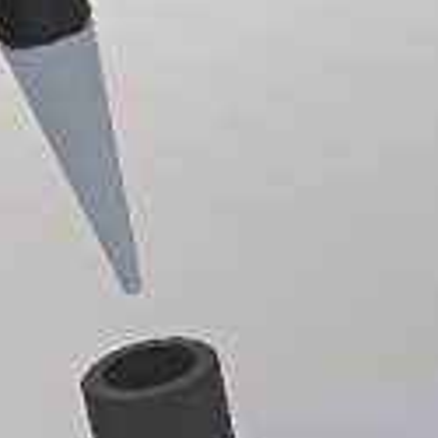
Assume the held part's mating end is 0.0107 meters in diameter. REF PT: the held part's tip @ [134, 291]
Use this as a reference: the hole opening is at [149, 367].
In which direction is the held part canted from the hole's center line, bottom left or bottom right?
Right
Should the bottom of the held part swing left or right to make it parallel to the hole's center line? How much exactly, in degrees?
6° left
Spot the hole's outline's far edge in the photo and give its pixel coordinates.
[145, 347]
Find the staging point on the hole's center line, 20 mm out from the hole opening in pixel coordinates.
[118, 216]
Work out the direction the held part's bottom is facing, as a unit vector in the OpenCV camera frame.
[0.21, 0.91, 0.36]
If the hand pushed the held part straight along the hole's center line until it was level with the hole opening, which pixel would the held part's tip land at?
[150, 367]
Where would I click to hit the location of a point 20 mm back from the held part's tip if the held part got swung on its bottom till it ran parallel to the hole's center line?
[101, 135]
